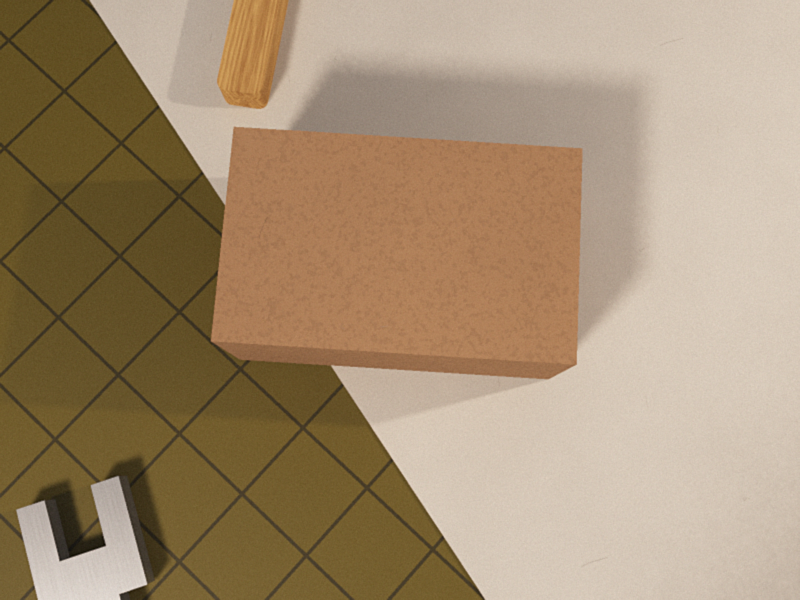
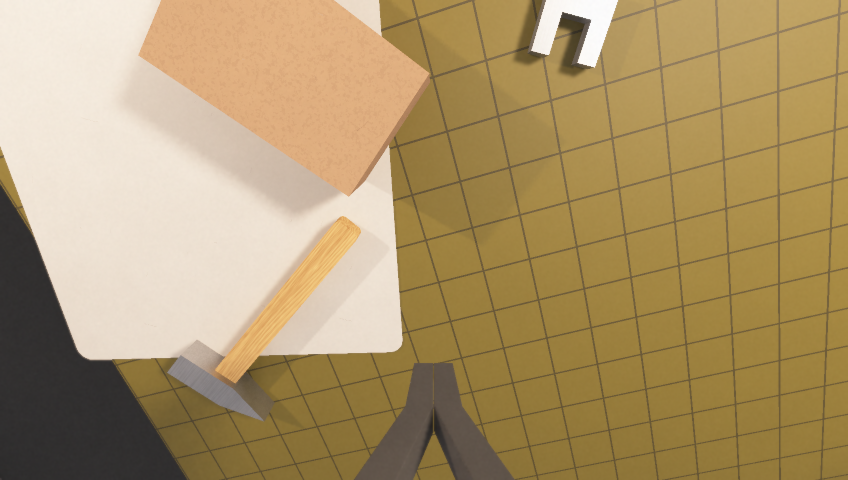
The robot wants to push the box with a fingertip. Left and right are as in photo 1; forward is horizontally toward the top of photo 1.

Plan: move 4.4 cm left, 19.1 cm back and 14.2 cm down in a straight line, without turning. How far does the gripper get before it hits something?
All the way
